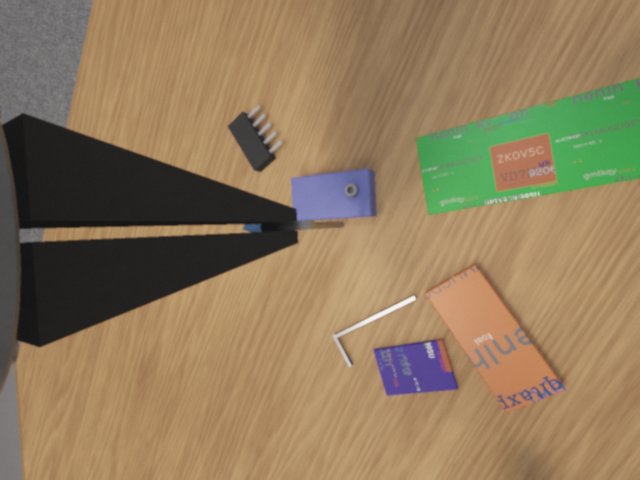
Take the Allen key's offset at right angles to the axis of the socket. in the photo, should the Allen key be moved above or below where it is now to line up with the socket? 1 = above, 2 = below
1
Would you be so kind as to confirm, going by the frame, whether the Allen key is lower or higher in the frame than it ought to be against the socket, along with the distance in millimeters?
Lower, 20.0 mm
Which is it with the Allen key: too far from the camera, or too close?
Too close to the camera, 2.6 mm.
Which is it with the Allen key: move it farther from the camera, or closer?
Move it farther from the camera, 2.6 mm.
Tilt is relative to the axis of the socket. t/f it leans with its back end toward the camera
false
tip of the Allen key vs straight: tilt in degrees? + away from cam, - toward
-9°
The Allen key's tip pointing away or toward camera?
toward
